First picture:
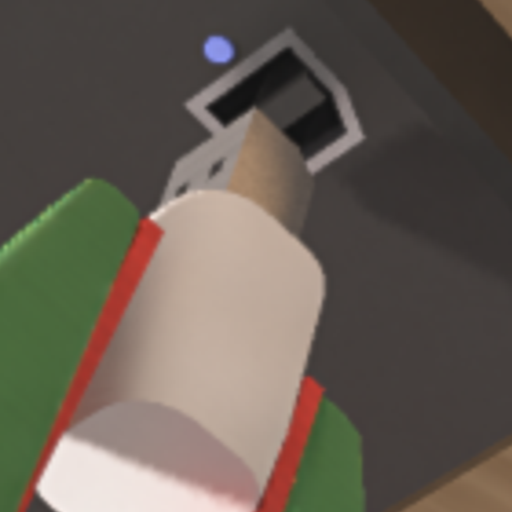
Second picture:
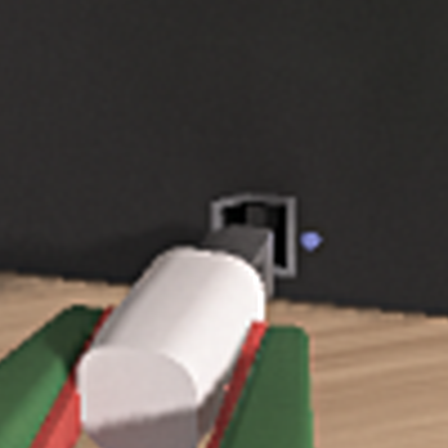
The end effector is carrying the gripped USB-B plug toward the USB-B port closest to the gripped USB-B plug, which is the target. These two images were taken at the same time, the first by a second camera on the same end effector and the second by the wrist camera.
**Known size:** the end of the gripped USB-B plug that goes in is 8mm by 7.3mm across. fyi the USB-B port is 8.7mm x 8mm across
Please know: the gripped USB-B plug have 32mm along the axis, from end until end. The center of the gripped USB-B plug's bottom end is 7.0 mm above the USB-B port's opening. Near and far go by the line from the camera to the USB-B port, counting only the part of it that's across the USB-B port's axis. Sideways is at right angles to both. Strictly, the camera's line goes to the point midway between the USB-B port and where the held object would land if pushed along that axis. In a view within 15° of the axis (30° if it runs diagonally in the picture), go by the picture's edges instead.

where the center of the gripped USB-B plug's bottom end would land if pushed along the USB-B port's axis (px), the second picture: [254, 227]
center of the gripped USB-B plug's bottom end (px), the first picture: [252, 166]
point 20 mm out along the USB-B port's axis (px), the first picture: [219, 255]
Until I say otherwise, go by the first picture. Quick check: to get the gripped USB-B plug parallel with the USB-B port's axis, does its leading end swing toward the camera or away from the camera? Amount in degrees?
away, 6 degrees
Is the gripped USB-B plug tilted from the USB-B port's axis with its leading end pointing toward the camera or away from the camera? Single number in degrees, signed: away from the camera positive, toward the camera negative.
-6
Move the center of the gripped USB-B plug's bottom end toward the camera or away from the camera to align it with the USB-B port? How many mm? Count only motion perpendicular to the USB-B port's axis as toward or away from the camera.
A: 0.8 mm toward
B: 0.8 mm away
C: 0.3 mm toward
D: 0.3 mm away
A
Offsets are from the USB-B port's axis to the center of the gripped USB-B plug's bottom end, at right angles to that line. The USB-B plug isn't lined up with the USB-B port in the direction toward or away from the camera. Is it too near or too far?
Too far
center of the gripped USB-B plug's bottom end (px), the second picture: [242, 256]
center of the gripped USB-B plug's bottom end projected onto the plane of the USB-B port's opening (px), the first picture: [273, 121]
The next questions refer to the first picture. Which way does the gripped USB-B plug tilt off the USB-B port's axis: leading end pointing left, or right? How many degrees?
left, 4 degrees
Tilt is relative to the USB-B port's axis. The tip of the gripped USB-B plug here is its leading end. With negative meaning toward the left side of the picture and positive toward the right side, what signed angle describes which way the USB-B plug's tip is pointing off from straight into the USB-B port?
-4°
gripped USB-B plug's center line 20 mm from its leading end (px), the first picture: [191, 349]
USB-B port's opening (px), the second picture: [254, 233]
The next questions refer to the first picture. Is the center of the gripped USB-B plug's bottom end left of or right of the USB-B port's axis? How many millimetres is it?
left, 0.4 mm
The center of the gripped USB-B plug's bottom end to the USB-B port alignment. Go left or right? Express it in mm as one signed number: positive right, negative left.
0.4
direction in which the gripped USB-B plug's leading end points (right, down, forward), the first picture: [0.06, -0.63, 0.77]
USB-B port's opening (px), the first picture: [282, 115]
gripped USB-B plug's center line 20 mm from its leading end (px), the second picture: [183, 341]
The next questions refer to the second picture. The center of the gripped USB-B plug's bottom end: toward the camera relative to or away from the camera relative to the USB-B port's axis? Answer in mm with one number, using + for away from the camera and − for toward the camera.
-0.9
